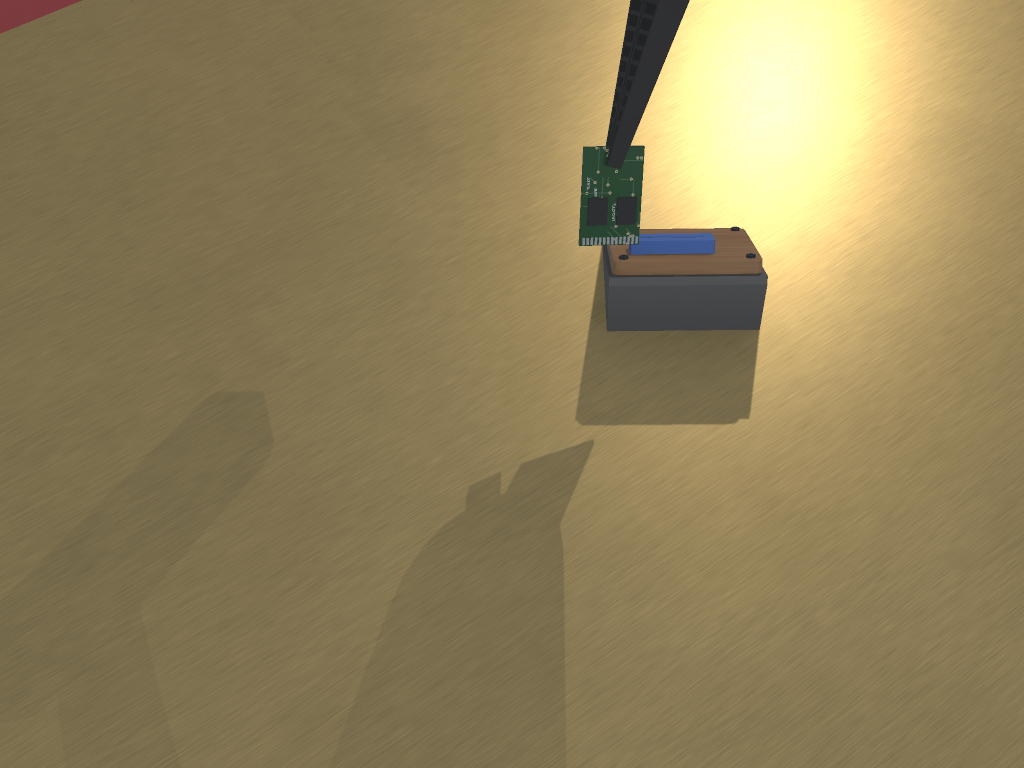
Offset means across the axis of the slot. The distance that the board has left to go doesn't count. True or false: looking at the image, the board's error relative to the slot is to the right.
False
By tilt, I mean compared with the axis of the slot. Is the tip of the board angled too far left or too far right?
Too far left
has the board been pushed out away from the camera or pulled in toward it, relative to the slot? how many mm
pulled in toward the camera, 26.0 mm
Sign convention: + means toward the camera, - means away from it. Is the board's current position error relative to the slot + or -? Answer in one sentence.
The error is +.
